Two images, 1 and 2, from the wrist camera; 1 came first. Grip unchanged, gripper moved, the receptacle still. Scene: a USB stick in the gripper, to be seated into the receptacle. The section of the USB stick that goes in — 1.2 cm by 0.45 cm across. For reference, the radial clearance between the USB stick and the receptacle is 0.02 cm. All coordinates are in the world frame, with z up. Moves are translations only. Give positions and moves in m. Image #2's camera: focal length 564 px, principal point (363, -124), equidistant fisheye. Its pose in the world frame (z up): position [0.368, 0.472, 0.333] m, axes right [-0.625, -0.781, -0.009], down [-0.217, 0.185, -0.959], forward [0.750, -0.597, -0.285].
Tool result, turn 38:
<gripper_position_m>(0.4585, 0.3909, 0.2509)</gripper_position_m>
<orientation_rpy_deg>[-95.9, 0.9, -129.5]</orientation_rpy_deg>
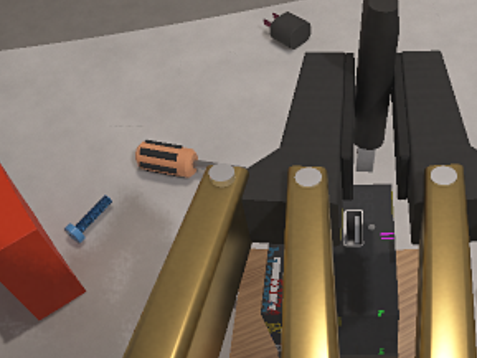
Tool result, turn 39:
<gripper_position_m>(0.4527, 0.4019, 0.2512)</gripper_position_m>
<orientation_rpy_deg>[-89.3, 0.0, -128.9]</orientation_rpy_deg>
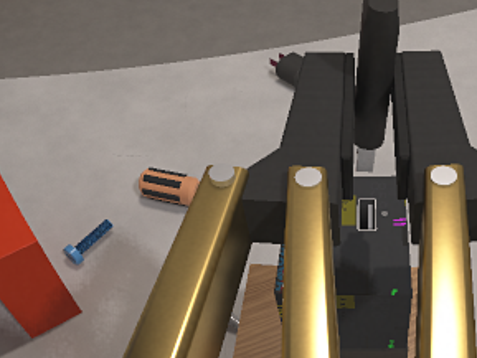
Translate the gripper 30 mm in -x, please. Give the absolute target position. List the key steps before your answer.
Now at (0.4527, 0.4019, 0.2512)
Move by (-0.0300, 0.0000, 0.0000)
x: 0.4527 - 0.0300 = 0.4227
y: 0.4019 + 0.0000 = 0.4019
z: 0.2512 + 0.0000 = 0.2512
=> (0.4227, 0.4019, 0.2512)
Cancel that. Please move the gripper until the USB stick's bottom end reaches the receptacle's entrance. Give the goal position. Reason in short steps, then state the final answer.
Now at (0.4527, 0.4019, 0.2512)
Move by (0.0016, -0.0020, -0.0288)
x: 0.4527 + 0.0016 = 0.4543
y: 0.4019 - 0.0020 = 0.3999
z: 0.2512 - 0.0288 = 0.2224
=> (0.4543, 0.3999, 0.2224)
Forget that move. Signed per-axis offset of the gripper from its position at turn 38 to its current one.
(-0.0058, 0.0110, 0.0003)
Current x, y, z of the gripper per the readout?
(0.4527, 0.4019, 0.2512)
